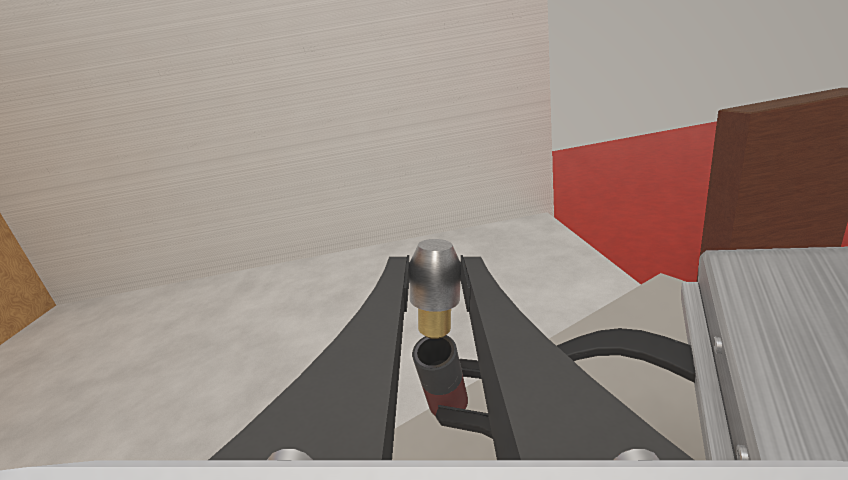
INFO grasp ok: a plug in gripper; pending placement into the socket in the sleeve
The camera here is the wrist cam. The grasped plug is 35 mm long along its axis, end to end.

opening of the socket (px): (434, 351)
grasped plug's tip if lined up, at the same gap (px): (432, 343)
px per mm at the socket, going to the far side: 2.2
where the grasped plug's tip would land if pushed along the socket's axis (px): (436, 340)

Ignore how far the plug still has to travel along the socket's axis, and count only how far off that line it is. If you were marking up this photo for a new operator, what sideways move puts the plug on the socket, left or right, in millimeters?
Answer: Left, 1.8 mm

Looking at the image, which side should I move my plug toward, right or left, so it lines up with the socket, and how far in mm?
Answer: Left, 1.8 mm

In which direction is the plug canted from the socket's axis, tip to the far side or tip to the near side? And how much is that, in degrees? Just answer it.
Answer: near side, 14°

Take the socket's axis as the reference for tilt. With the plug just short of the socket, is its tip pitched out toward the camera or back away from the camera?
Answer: Out toward the camera

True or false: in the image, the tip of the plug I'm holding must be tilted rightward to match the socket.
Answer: True

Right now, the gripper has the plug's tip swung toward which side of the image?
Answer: Left
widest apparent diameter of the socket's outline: 35 px
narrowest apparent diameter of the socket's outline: 28 px
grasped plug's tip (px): (434, 332)

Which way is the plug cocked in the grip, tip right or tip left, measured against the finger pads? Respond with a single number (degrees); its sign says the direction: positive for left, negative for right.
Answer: 0
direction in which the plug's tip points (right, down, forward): [0.00, 0.94, 0.34]

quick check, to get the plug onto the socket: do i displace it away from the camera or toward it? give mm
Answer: toward the camera, 4.6 mm
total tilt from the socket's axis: 19°
